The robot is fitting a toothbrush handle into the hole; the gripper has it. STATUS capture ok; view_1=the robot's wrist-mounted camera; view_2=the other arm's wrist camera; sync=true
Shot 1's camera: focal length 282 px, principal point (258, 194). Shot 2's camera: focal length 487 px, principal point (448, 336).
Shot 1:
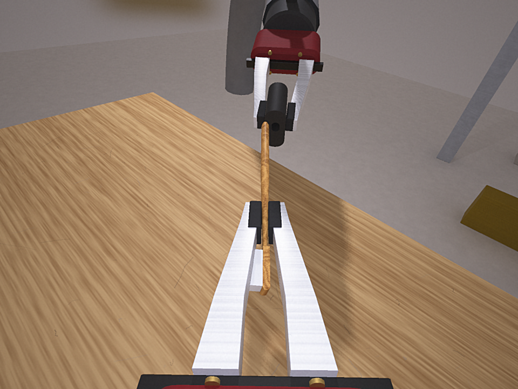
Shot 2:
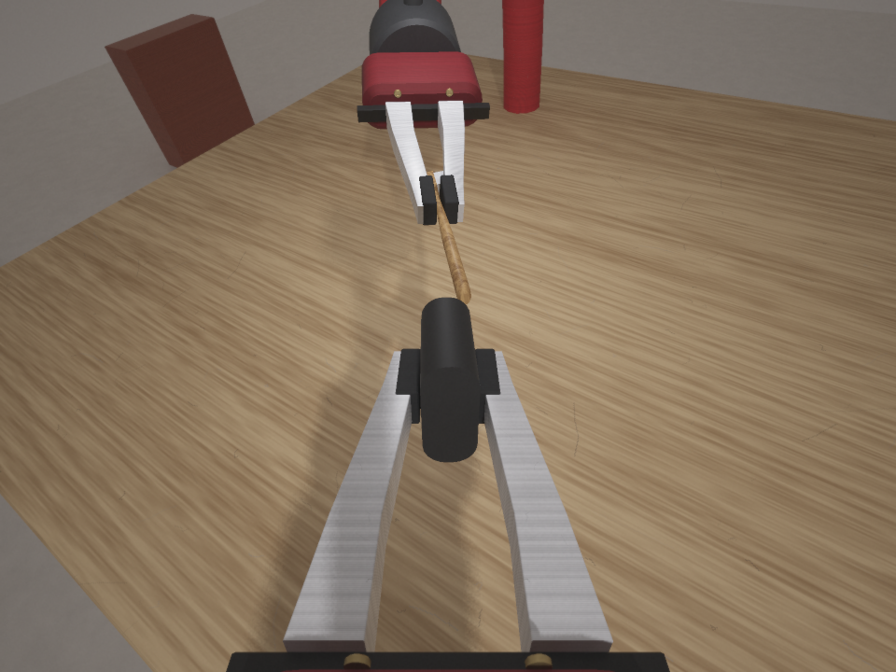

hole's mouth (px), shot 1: (275, 127)
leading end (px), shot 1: (265, 124)
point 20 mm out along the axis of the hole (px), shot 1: (273, 142)
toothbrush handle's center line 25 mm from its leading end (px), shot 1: (265, 143)
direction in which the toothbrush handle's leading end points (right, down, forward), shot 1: [0.01, -0.79, 0.62]
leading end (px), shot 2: (465, 299)
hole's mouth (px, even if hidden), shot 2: (444, 336)
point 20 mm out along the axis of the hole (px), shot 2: (443, 310)
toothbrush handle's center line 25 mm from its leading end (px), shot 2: (456, 269)
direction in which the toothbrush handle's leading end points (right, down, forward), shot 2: [0.12, 0.59, -0.80]
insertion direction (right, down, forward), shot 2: [0.04, 0.57, -0.82]
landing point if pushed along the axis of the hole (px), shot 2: (466, 312)
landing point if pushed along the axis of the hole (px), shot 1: (266, 116)
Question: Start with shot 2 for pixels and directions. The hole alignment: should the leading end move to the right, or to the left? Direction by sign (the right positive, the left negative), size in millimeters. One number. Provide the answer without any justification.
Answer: -9.5
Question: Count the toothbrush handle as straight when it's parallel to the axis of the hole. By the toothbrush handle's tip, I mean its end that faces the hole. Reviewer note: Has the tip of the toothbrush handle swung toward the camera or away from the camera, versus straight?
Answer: The tip has swung 2° away from the camera.
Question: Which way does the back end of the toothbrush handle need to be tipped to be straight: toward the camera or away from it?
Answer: The back end needs to be tipped away from the camera.
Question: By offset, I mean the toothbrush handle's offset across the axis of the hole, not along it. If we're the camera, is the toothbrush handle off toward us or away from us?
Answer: toward us
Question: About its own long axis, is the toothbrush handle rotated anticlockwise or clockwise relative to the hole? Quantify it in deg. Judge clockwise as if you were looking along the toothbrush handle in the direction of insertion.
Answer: 10 degrees clockwise
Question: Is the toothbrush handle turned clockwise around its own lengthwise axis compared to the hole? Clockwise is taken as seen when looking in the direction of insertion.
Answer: yes
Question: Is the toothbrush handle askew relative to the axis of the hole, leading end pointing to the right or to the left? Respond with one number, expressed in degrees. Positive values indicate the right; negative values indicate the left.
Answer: 5
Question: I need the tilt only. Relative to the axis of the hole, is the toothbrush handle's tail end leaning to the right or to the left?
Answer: left
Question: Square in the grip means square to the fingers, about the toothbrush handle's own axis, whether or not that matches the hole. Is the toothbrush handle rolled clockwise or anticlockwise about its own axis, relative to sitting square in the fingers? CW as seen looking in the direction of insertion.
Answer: clockwise
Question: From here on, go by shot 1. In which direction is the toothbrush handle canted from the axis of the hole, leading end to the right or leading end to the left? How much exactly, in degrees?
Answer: 5 degrees left
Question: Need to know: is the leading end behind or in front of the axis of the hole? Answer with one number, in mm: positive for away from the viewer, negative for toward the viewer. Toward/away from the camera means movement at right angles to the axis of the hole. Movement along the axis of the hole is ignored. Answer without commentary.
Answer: -10.4
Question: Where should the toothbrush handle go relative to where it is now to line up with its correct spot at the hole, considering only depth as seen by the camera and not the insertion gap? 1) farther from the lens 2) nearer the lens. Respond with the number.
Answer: 1
